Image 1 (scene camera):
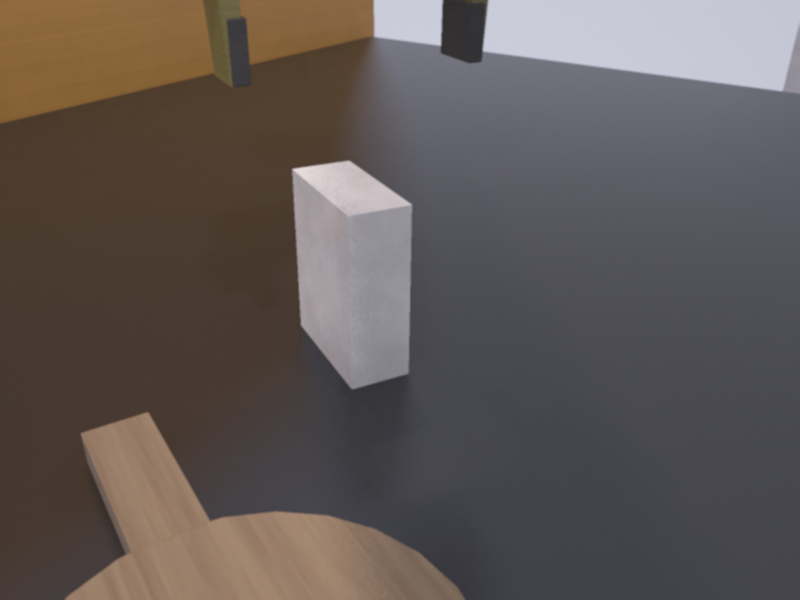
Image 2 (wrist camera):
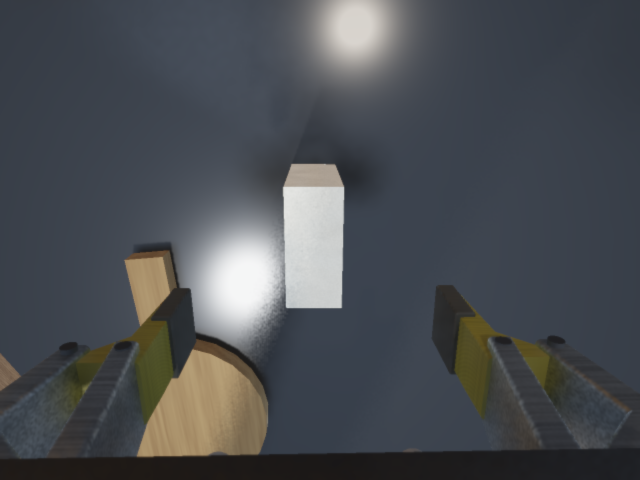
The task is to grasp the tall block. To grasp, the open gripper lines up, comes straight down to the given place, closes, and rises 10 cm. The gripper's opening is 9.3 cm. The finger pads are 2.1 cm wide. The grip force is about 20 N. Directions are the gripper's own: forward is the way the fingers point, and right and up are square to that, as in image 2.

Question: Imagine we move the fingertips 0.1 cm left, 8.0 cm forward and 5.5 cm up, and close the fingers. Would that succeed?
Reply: No.

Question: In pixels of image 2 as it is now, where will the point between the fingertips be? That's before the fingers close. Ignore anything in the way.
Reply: (310, 150)

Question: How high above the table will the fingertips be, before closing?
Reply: 5.6 cm
